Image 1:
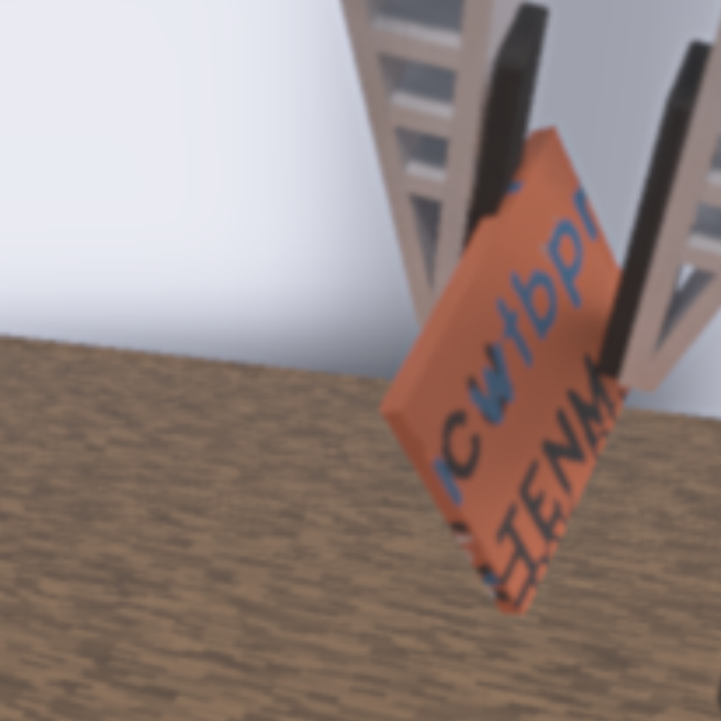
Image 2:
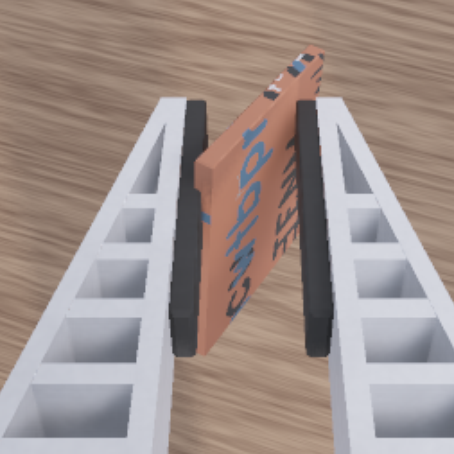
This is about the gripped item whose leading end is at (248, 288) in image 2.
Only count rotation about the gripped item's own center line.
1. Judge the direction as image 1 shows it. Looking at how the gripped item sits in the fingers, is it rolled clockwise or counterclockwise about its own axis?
Counterclockwise
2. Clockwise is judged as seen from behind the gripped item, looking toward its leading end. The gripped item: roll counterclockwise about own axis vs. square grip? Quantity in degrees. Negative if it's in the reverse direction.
-31
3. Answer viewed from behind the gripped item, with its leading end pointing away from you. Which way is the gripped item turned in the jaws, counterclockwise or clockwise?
Clockwise
